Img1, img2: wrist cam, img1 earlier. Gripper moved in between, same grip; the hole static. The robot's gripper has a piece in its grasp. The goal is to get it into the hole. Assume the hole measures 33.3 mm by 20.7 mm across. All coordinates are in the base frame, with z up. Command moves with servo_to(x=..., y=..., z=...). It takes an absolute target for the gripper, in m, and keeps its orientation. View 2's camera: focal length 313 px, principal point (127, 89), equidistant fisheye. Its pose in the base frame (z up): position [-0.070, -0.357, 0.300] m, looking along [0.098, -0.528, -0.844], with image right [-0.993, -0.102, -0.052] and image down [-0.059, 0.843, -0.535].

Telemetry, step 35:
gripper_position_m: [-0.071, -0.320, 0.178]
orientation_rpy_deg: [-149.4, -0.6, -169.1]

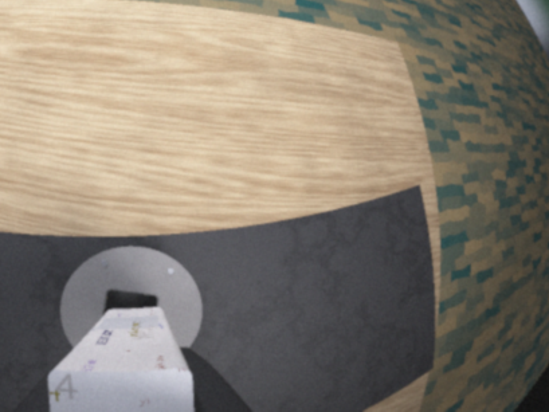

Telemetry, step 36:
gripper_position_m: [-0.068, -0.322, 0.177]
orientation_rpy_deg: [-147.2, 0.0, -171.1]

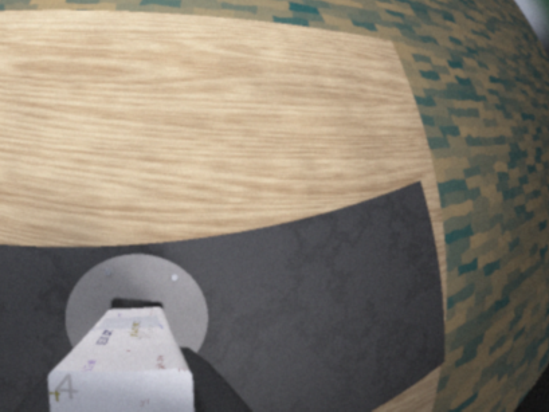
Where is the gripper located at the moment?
[-0.068, -0.322, 0.177]
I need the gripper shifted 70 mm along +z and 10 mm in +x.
servo_to(x=-0.058, y=-0.322, z=0.247)
